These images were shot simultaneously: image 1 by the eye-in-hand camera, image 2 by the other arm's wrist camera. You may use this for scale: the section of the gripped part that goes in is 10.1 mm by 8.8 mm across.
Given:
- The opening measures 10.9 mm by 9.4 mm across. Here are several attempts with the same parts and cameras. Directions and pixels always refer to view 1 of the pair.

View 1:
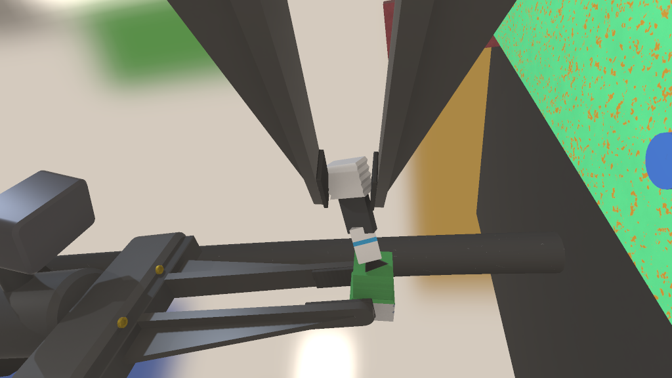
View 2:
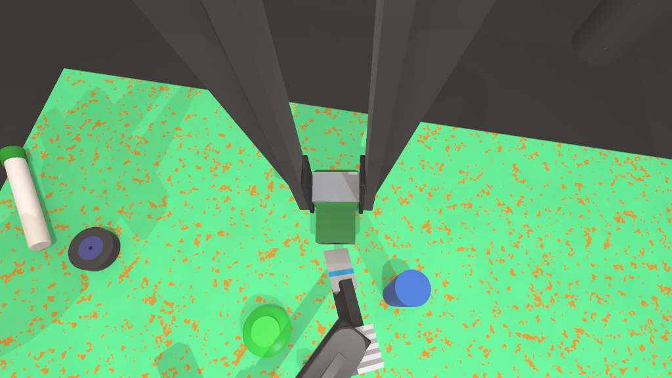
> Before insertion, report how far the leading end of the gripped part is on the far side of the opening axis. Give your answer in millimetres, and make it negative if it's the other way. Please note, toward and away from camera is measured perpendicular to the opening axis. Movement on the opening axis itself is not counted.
-1.0
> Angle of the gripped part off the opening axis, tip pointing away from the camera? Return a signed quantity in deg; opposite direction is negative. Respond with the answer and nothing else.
-15
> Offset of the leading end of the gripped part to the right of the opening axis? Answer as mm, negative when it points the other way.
-1.6
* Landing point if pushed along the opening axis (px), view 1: (369, 264)

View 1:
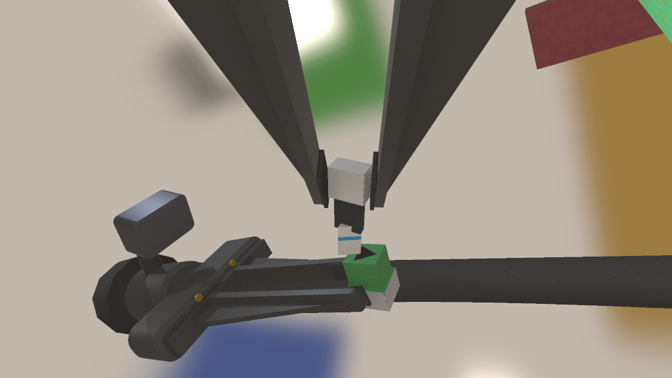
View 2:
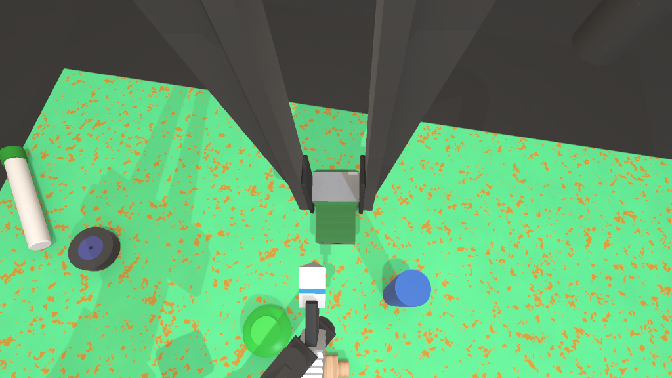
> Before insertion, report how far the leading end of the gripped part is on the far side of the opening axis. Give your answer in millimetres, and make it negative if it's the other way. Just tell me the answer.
-6.5
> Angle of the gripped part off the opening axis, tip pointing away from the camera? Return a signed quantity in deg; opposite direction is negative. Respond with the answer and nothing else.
10
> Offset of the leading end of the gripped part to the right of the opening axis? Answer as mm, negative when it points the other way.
-6.5
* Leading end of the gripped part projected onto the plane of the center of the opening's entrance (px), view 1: (353, 265)

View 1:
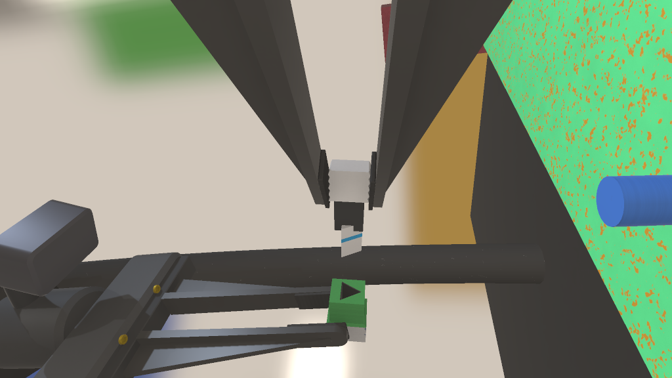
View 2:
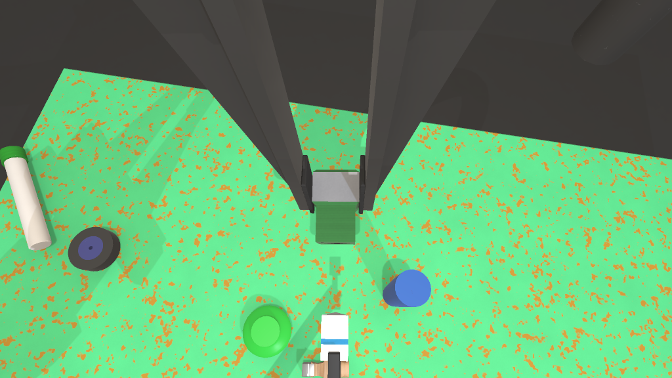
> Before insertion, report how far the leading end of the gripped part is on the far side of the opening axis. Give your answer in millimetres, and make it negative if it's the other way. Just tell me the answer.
0.0
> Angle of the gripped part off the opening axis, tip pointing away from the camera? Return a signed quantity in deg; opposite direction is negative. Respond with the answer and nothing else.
0
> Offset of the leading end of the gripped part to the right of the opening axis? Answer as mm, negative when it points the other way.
0.0
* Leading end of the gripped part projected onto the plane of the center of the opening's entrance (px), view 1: (347, 291)

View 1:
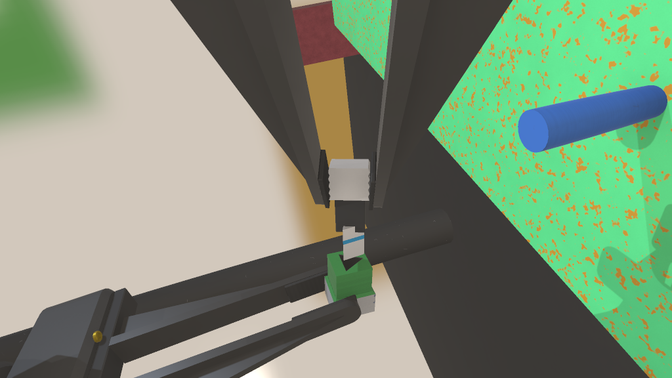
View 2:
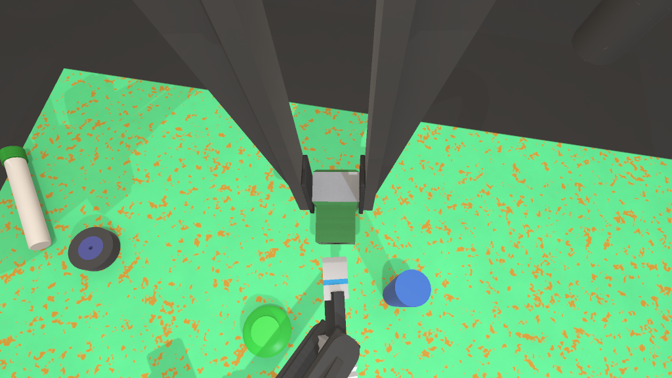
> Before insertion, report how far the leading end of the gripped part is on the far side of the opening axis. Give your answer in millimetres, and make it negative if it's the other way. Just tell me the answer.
-1.4
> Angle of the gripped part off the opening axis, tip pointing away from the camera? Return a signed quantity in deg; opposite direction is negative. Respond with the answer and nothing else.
-3
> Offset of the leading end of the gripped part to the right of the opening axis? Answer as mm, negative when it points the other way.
0.7
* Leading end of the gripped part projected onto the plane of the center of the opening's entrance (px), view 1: (350, 263)
